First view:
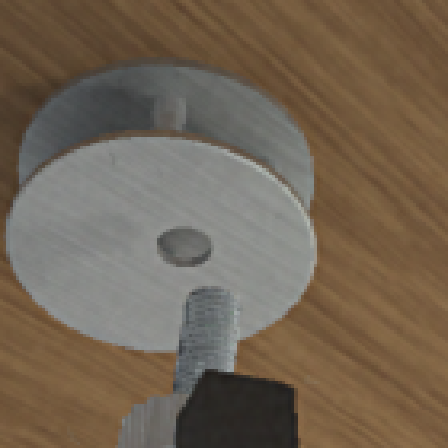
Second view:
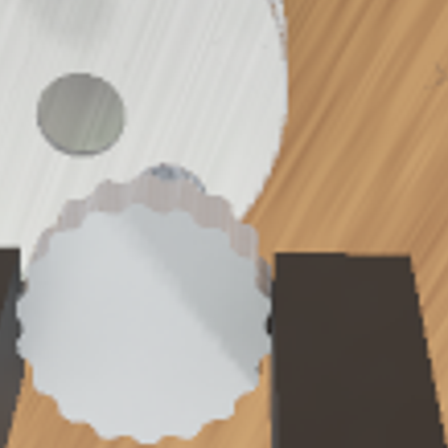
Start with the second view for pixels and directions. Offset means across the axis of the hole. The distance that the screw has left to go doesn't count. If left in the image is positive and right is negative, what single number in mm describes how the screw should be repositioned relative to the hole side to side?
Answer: +9.7 mm
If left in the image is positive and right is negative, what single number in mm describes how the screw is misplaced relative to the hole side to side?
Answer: -9.7 mm
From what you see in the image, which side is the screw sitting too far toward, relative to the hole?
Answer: The right
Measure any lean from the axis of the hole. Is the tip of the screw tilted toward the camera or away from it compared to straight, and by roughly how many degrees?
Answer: Away from the camera, 3.9°
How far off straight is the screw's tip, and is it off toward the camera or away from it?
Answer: 3.9°, away from the camera
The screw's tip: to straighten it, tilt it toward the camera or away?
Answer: Toward, by 3.9°.
